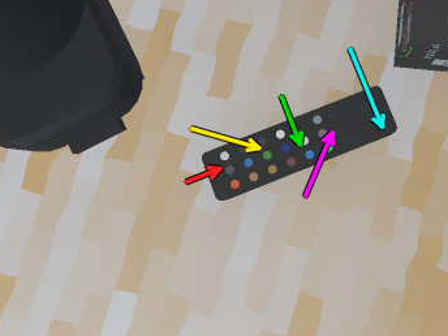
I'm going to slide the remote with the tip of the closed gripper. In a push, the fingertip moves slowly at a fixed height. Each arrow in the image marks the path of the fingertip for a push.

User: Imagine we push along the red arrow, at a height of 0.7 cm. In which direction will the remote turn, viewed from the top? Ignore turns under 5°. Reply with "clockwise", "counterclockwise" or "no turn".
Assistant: no turn
